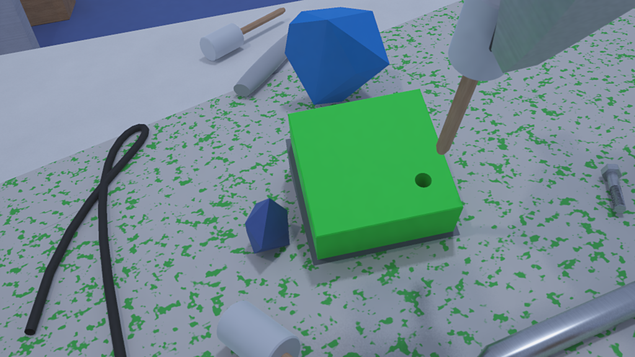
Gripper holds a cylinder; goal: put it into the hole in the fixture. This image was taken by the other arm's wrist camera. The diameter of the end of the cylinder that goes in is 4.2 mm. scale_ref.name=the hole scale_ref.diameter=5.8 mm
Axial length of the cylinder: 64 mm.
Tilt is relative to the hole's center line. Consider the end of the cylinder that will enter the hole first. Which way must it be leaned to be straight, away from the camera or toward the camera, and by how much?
Away from the camera, 2°
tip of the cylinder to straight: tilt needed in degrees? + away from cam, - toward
+2°
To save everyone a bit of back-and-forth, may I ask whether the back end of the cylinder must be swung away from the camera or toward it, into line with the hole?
Toward
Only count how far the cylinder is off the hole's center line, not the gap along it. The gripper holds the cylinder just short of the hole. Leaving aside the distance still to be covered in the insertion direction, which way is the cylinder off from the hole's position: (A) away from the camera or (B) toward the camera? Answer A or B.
B
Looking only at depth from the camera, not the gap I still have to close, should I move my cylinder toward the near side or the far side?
Toward the far side.
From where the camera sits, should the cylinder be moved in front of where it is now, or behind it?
behind
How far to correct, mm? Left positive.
3 mm
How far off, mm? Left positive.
-3 mm
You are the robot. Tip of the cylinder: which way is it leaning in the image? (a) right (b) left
b
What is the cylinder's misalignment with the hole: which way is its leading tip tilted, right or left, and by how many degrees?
Left, 3 degrees
